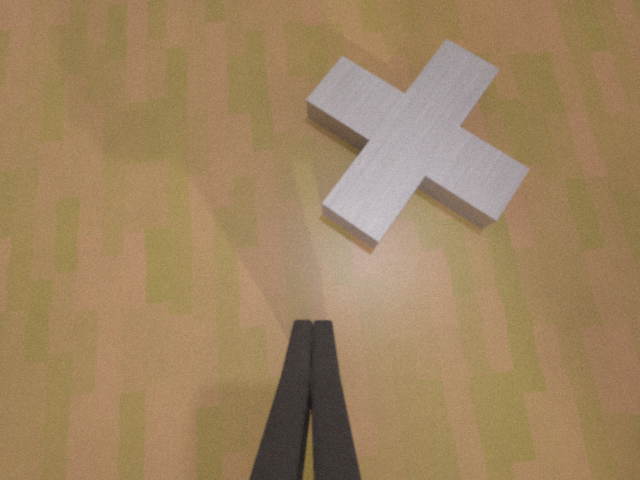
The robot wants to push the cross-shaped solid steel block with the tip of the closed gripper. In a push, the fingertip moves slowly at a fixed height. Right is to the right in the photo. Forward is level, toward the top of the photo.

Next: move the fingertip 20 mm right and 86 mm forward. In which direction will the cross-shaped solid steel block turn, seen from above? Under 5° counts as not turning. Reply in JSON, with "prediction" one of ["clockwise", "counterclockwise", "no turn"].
{"prediction": "clockwise"}
